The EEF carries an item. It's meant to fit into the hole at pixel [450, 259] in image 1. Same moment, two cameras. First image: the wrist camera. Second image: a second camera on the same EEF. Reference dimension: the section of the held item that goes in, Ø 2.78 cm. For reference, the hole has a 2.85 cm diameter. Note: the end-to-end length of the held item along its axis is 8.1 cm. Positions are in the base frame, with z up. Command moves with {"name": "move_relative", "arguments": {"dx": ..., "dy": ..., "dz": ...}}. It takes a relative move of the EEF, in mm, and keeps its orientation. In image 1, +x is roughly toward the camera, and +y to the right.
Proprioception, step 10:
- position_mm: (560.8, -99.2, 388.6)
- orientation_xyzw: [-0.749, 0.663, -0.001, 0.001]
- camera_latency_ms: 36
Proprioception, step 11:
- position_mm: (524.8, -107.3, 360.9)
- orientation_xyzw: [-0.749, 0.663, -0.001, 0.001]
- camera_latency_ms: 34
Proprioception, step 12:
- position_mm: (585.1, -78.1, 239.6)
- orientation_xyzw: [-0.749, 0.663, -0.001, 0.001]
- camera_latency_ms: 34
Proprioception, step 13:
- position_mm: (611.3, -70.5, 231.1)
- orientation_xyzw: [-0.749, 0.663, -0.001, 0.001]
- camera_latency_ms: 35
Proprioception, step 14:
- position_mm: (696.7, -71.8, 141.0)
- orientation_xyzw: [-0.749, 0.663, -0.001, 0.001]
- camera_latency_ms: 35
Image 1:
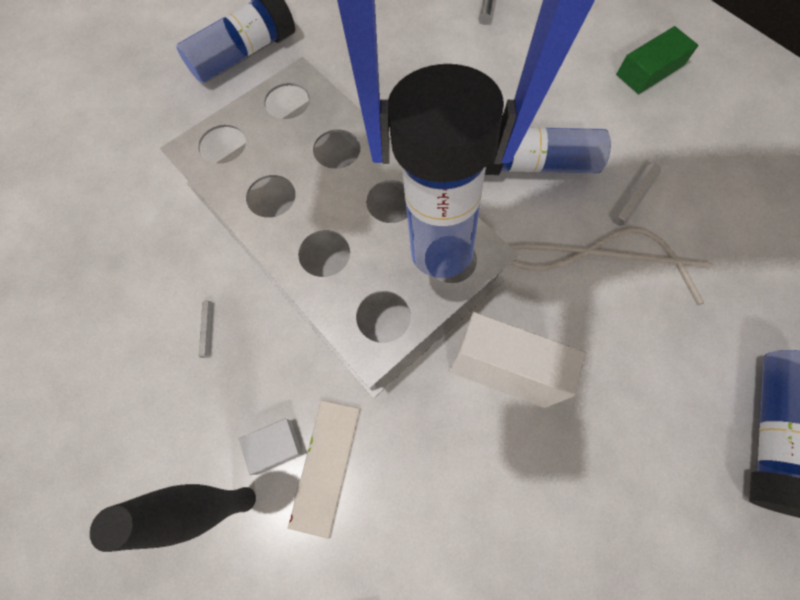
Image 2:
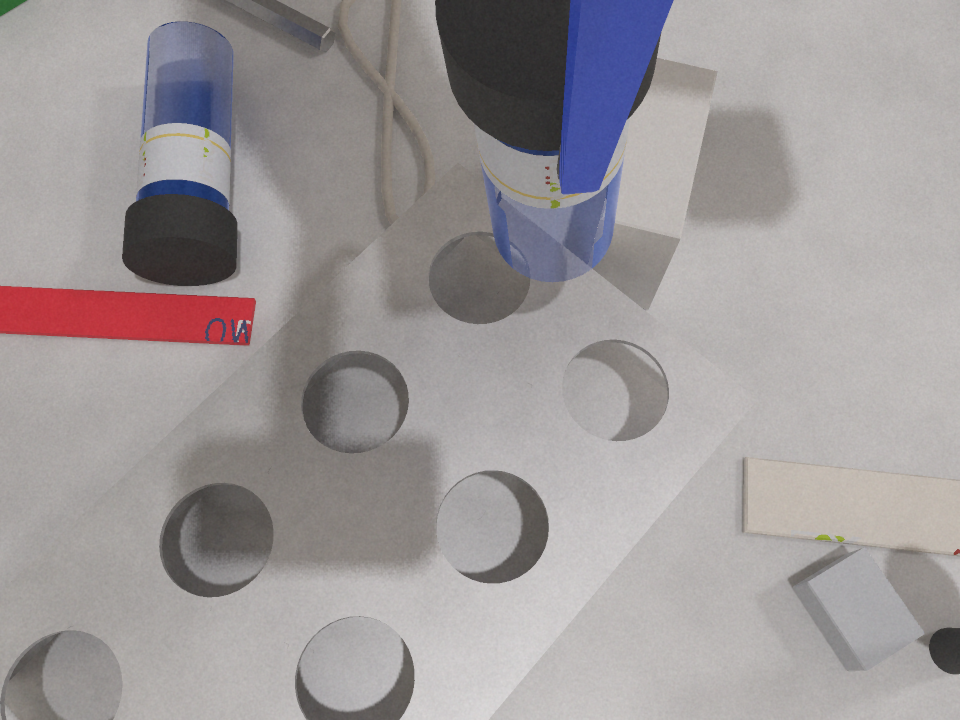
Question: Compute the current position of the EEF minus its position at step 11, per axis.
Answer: (171.9, 35.5, -219.9)
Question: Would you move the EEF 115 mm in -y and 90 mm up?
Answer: {"name": "move_relative", "arguments": {"dx": 0.0, "dy": -115.0, "dz": 90.0}}
